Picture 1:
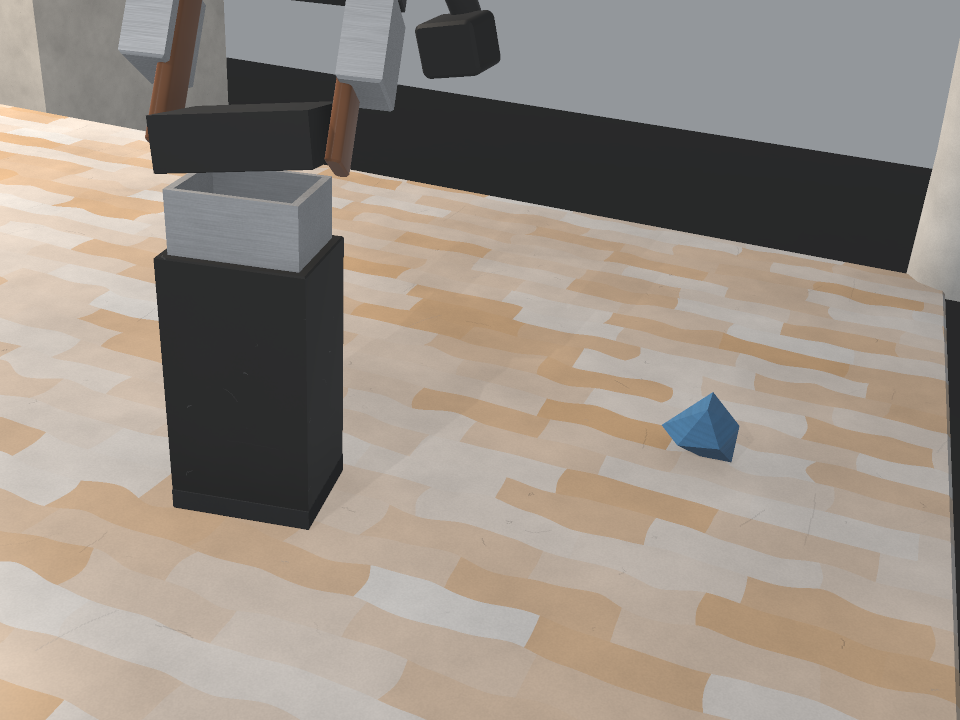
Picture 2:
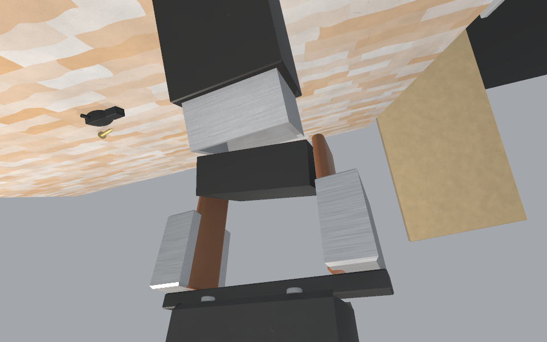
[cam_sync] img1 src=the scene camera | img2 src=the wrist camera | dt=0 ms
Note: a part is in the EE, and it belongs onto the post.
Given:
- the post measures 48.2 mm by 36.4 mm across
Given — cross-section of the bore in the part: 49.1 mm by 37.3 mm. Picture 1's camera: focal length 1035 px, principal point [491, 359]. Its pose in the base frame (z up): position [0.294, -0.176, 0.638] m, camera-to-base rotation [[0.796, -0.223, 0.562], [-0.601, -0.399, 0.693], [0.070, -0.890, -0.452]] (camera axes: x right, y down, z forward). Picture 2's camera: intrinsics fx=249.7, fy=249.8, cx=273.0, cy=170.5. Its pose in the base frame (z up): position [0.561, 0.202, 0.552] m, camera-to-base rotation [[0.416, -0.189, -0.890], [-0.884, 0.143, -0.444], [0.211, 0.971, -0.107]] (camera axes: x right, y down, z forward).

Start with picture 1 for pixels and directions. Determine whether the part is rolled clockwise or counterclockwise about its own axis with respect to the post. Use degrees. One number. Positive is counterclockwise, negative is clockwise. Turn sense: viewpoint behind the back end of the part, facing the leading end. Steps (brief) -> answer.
Across its leading end, its midline runs from [179, 166] to [330, 161]
Matched to the post, that would run from [181, 165] to [329, 162]
So it's rolled about 3° counterclockwise
Final answer: 3
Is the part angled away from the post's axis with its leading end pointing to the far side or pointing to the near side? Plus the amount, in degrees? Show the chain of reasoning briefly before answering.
If it were straight, the part would be seen about 73° from end-on
It's seen about 84° from end-on
Its back end leans 84 - 73 = 11° to the far side, so its leading end points to the near side
Final answer: 11 degrees to the near side
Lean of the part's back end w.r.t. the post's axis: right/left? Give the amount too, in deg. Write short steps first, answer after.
Leading end at [254, 164]
10 mm back along its center line: [251, 134]
If it were straight, that would be at [253, 135]
The difference has a component of 2.2 px left
At about 3.01 px/mm, that's 2.2 / 3.01 = 0.7 mm
Its back end leans asin(0.7 / 10) = 4° that way, so its leading end points right
Final answer: 4 degrees left
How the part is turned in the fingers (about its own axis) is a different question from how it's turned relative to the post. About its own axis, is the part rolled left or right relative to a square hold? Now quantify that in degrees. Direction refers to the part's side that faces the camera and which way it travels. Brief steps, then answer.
Across its leading end, its midline runs from [179, 166] to [330, 161]
Square in the fingers, that would run from [178, 166] to [331, 161]
So it's rolled about 2° left
Final answer: 2 degrees left
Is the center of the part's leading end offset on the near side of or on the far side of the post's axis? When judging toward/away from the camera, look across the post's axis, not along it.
near side
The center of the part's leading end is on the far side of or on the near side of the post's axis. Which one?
near side
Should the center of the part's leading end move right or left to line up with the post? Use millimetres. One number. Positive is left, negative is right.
1.6
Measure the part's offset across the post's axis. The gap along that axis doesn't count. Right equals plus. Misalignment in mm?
1.6 mm
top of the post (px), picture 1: [250, 182]
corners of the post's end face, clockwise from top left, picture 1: [162, 189], [207, 160], [331, 176], [298, 206]
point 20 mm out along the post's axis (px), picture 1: [248, 126]
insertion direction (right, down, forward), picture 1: [-0.07, 0.89, 0.45]
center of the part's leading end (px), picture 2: [265, 158]
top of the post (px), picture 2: [252, 143]
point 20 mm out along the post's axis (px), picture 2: [260, 182]
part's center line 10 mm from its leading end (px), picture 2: [266, 177]
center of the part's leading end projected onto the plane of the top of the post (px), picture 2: [262, 143]
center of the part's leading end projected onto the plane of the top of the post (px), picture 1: [255, 187]
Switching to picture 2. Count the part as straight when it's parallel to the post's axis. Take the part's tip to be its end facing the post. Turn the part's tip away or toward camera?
toward
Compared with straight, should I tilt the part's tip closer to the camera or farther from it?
Closer to the camera.
